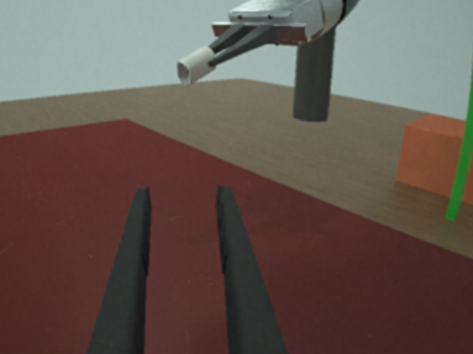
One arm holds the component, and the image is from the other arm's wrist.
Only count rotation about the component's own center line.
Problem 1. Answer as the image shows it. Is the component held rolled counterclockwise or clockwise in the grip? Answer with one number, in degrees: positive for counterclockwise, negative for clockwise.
-15
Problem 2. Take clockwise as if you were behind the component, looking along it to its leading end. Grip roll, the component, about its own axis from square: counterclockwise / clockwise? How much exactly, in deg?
15° counterclockwise
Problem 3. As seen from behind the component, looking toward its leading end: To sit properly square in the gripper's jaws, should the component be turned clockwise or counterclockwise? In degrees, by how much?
15° clockwise
